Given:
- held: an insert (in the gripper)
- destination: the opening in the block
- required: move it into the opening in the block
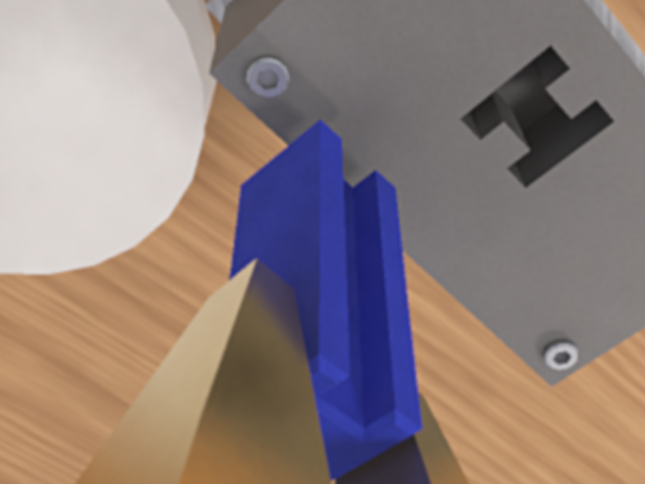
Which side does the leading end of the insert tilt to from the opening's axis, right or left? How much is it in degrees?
2° right

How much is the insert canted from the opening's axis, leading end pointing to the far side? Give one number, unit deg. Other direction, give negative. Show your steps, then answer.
If it were straight, the insert would be seen about 29° from end-on
It's seen about 35° from end-on
Its tail end leans 35 - 29 = 6° to the far side, so its leading end points to the near side
=> -6

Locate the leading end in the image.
[318, 182]

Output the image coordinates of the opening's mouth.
[537, 120]

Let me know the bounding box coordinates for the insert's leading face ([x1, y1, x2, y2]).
[253, 130, 383, 230]

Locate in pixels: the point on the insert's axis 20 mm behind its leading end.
[317, 282]

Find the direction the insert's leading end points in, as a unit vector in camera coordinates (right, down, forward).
[-0.01, -0.64, 0.77]

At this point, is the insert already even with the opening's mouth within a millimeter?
no

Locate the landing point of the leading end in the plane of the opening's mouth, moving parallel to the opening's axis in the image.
[318, 162]
